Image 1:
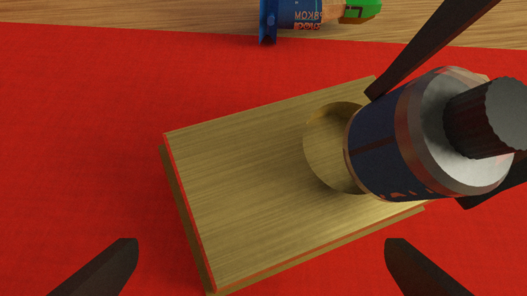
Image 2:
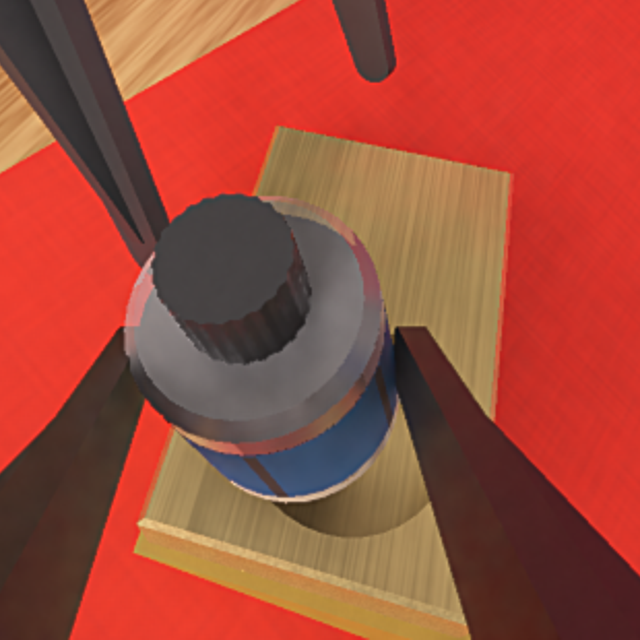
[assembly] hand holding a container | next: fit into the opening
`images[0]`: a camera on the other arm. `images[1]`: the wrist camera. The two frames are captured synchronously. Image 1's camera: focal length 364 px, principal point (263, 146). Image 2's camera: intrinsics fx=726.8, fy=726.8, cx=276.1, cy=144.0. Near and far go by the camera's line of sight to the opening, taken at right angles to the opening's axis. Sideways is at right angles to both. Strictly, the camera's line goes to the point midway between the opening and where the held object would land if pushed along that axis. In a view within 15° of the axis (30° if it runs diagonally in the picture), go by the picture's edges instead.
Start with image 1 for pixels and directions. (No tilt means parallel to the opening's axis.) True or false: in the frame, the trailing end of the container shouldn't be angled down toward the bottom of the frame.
True
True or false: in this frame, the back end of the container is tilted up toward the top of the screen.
False
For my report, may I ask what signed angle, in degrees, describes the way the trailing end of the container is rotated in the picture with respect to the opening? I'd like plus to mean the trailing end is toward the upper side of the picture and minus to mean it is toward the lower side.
-12°
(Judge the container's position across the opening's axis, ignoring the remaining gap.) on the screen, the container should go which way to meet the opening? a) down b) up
b
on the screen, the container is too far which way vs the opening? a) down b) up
a
